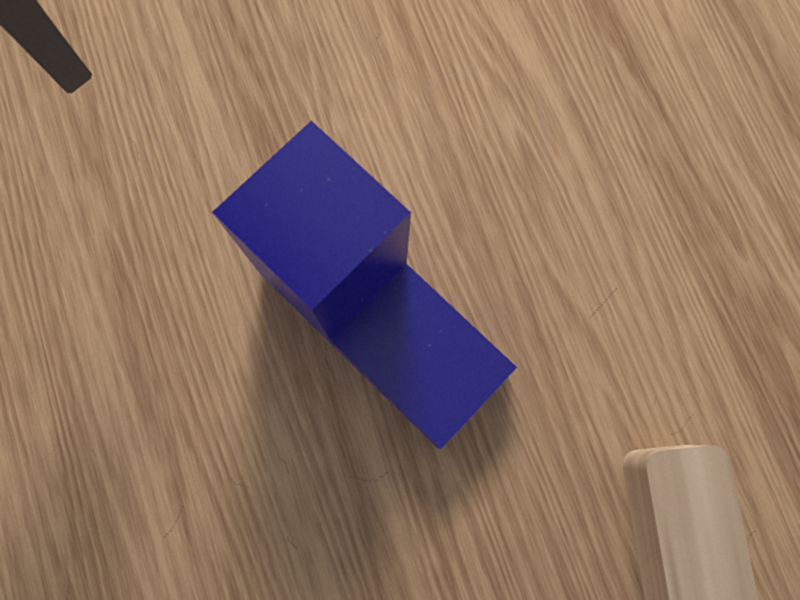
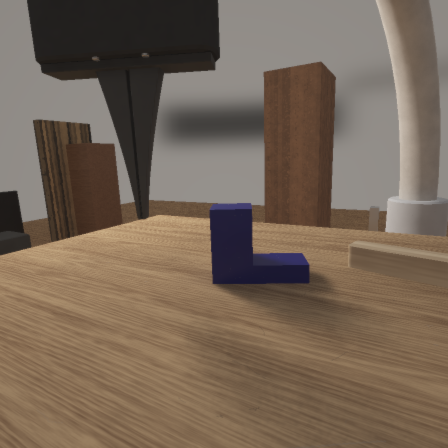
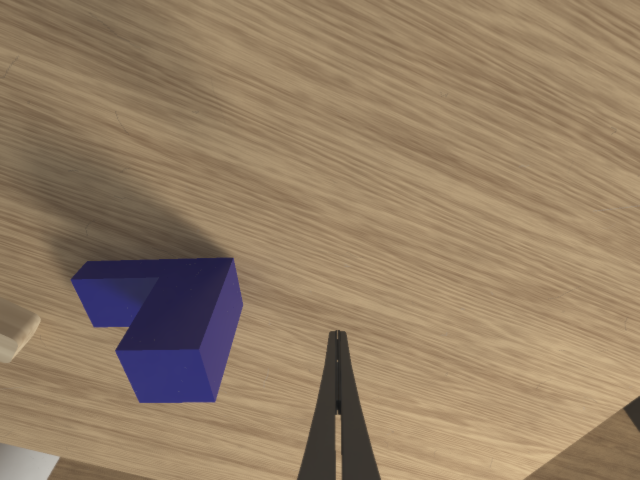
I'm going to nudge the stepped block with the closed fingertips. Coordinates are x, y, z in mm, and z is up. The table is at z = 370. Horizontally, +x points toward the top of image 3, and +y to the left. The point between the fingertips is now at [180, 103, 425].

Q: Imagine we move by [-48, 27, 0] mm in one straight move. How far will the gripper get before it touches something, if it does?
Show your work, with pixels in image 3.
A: Path of the gripper's tip: [337, 336] to [274, 412]
Height above the table: 55 mm to 55 mm
Nothing is in the way.
Answer: All the way

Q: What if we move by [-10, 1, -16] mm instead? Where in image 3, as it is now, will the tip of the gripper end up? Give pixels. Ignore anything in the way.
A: [333, 327]

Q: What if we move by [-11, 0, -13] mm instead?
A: [336, 332]

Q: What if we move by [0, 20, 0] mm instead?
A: [284, 335]

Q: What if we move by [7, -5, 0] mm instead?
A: [350, 324]

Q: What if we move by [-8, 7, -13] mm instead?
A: [320, 327]

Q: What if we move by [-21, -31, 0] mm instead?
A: [413, 375]
